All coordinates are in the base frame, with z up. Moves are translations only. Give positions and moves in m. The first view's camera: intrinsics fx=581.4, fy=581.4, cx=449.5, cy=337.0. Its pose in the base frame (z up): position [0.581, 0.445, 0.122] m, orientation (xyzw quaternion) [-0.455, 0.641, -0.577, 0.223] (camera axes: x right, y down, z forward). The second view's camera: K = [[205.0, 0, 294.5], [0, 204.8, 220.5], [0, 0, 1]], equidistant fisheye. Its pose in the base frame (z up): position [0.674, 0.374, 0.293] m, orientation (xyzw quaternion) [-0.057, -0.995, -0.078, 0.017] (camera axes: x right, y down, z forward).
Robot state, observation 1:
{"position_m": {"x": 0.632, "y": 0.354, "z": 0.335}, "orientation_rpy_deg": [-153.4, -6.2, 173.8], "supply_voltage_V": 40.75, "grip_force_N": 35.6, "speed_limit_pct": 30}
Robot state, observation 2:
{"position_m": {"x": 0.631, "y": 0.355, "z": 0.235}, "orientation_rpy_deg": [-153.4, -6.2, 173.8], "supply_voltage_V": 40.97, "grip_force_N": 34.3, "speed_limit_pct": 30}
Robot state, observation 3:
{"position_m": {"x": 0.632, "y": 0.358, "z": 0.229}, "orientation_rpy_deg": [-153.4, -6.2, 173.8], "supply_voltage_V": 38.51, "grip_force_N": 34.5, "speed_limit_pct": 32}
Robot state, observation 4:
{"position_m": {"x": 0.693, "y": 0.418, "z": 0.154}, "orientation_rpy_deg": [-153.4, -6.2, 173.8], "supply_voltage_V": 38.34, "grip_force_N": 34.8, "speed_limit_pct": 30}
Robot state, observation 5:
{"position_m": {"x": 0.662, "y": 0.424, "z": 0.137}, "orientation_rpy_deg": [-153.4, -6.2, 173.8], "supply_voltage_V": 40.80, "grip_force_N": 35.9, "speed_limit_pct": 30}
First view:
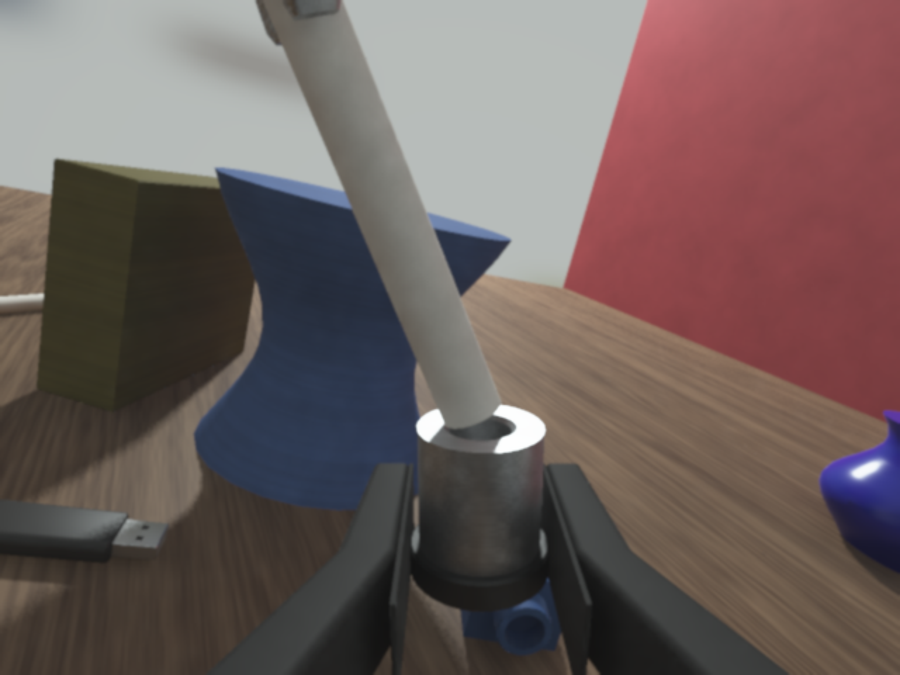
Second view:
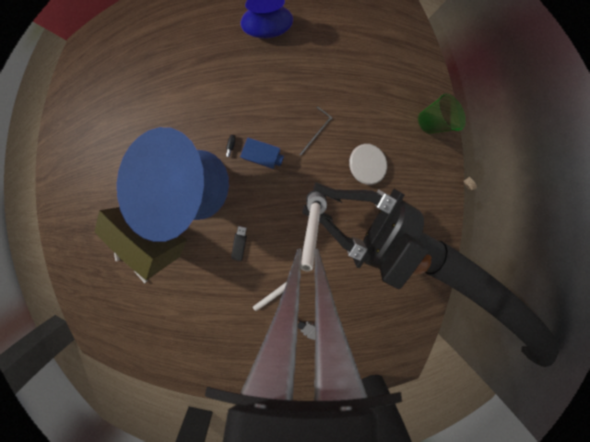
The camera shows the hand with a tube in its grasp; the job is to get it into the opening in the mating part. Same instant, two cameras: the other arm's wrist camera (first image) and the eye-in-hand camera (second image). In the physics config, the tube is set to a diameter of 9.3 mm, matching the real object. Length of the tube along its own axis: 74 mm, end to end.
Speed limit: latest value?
30%
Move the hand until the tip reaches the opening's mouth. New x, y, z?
{"x": 0.660, "y": 0.423, "z": 0.136}
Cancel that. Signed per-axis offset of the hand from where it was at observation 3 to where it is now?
{"x": 0.030, "y": 0.066, "z": -0.092}
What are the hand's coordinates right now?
{"x": 0.662, "y": 0.424, "z": 0.137}
